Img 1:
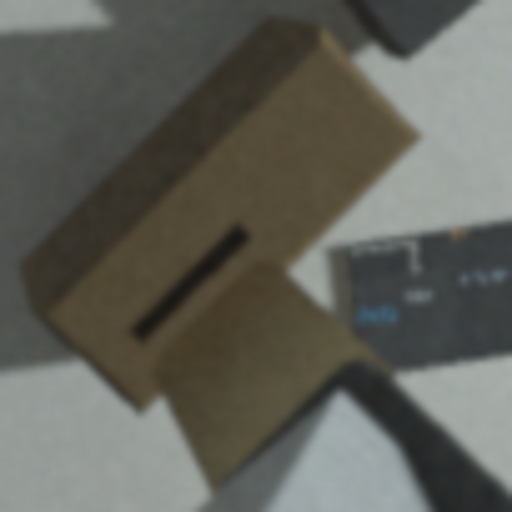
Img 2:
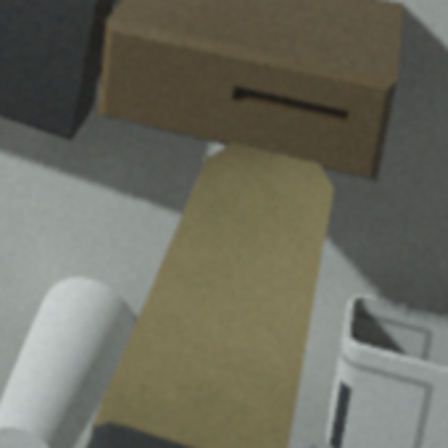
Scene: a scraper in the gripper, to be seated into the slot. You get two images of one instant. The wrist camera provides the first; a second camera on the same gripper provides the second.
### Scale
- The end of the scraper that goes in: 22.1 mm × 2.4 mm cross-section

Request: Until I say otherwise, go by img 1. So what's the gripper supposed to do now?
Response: It's lined up and straight, so push it straight in.
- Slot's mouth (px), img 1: (189, 283)
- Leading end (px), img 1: (208, 310)
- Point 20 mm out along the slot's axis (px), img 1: (208, 309)
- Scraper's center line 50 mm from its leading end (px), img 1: (271, 395)
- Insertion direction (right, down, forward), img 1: [-0.19, -0.22, 0.96]
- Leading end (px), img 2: (274, 156)
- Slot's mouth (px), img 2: (289, 105)
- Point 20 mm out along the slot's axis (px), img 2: (275, 153)
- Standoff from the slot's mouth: 20.8 mm
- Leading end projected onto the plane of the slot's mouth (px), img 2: (289, 105)
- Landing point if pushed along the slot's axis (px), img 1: (188, 283)
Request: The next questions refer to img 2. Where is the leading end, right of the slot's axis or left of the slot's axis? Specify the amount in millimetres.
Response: Right, 0.1 mm
